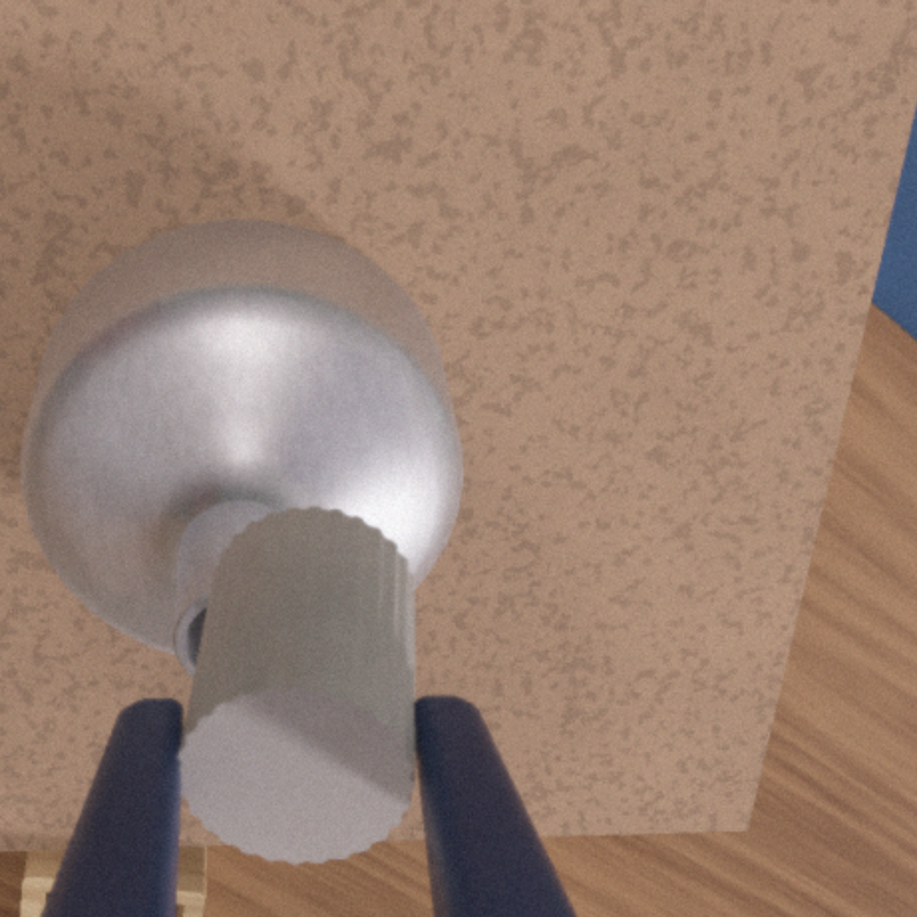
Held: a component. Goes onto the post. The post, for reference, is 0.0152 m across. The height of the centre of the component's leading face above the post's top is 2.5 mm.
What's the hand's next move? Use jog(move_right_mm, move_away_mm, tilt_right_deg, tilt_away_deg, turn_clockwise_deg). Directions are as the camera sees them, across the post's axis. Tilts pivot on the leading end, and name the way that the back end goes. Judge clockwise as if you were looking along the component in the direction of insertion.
jog(-8.2, 8.6, 5, 0, 0)
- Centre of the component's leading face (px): (313, 591)
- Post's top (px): (240, 643)
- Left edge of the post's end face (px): (173, 644)
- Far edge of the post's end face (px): (242, 695)
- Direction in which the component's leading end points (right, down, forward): [0.09, -0.60, 0.79]
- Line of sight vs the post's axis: 37 deg
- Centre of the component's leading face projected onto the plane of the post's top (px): (312, 578)
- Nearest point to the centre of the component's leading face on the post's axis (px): (240, 656)
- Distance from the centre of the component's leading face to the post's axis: 11.8 mm
